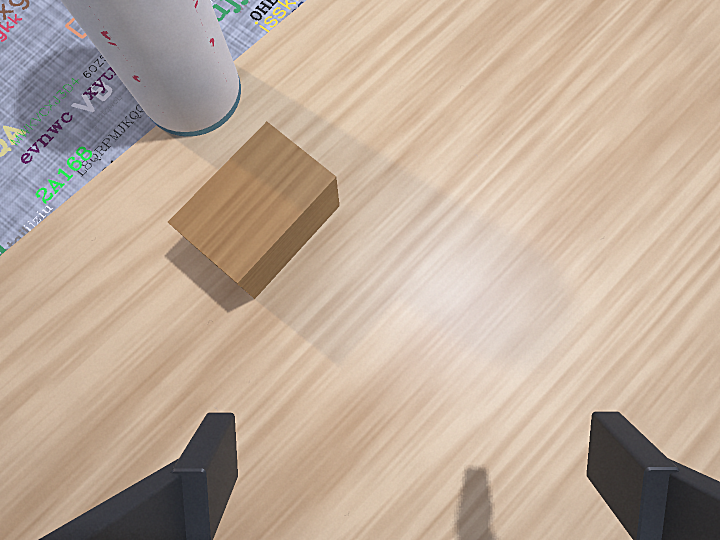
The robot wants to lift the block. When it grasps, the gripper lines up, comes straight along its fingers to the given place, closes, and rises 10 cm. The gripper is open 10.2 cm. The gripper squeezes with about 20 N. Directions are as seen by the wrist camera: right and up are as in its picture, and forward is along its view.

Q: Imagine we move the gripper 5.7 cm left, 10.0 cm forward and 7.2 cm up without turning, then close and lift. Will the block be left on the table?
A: No.
